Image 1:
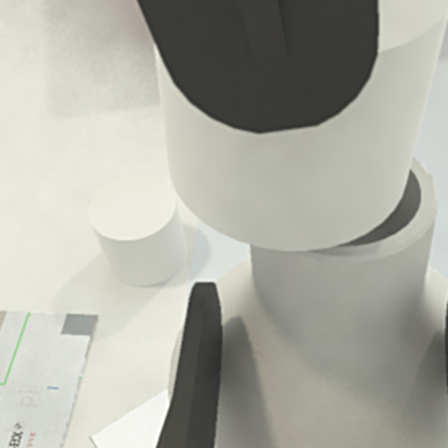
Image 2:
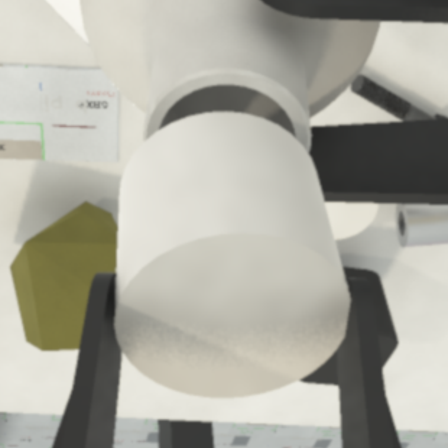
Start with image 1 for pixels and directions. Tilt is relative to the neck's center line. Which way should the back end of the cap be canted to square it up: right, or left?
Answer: It should be canted left.

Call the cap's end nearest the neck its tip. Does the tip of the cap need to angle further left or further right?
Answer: Further right

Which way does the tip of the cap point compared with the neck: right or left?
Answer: Left

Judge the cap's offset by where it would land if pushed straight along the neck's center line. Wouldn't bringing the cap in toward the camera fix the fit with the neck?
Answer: Yes

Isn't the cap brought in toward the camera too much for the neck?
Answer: No

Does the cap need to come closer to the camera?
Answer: Yes.

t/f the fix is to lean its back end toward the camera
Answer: false

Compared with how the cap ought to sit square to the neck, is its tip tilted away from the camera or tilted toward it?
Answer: Away from the camera

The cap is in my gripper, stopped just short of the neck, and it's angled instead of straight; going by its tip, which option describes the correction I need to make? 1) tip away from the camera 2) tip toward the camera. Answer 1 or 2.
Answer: 2

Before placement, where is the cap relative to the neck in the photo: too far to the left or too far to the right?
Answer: It's too far to the left.

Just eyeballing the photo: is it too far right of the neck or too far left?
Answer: It's too far left.
